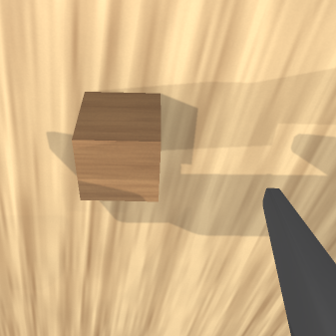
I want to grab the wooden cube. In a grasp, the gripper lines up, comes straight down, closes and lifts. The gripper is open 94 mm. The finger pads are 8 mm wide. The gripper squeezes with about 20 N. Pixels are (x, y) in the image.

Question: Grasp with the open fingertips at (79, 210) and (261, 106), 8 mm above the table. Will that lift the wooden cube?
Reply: No.
